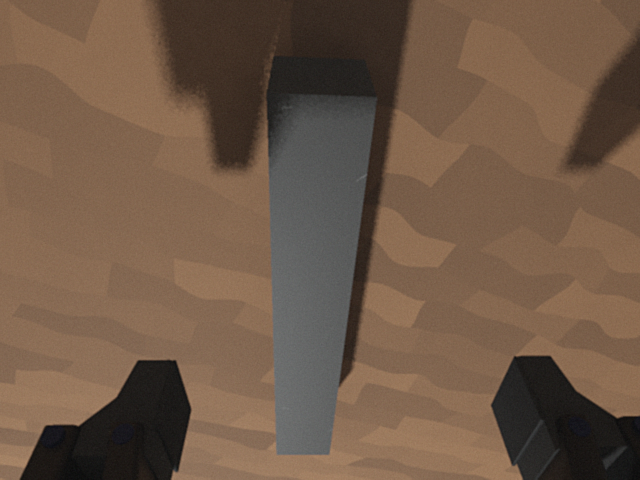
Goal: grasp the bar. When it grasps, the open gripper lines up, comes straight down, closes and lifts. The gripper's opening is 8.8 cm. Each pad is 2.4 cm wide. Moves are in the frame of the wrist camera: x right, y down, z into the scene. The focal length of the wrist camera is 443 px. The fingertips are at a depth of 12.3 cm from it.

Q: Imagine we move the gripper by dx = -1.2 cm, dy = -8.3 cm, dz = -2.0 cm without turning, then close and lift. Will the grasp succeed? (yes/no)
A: yes

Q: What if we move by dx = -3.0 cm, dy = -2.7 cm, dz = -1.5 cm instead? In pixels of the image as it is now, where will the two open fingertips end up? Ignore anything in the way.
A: (40, 295) and (403, 293)

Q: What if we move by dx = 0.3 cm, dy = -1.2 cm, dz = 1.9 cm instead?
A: (211, 326) and (485, 324)

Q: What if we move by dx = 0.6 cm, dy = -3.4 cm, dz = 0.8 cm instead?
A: (212, 259) and (509, 257)

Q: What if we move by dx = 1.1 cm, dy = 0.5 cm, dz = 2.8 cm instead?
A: (243, 374) and (499, 371)

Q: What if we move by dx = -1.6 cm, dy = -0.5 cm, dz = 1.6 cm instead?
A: (149, 352) and (430, 349)

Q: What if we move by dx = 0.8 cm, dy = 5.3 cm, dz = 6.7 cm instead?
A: (250, 458) and (454, 455)
